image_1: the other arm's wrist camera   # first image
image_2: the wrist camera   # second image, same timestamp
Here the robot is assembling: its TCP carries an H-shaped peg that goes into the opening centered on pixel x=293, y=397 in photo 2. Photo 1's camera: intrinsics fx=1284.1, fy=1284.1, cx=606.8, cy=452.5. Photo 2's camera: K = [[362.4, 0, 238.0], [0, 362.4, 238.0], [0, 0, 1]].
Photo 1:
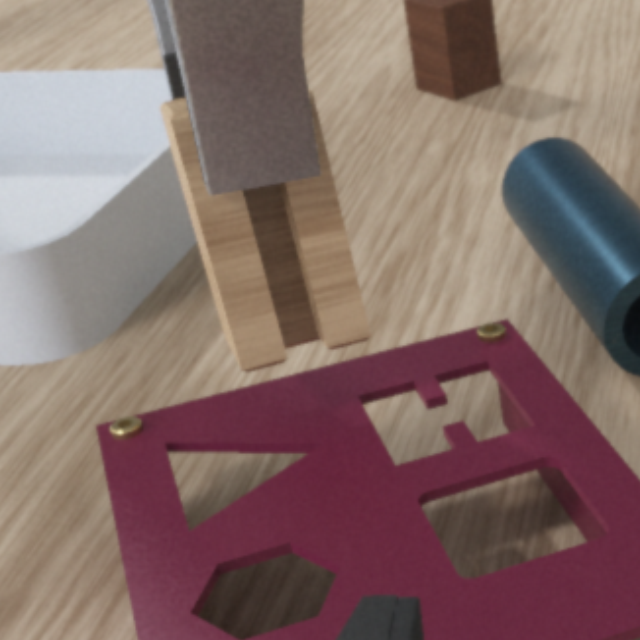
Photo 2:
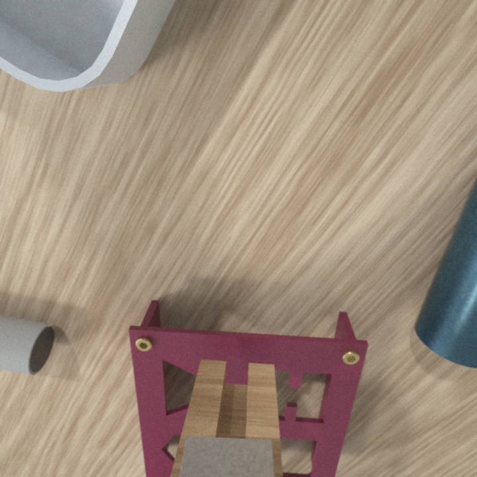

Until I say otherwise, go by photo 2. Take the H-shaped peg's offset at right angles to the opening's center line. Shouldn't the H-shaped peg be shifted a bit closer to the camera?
No
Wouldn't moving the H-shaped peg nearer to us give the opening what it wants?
No
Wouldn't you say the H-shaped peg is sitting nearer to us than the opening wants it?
Yes
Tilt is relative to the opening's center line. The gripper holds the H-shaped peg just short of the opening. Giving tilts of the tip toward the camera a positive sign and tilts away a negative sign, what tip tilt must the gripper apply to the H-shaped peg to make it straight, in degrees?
+11°
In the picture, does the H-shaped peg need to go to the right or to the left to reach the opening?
It needs to go to the right.
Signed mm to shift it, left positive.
-20.8 mm
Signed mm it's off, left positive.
20.8 mm
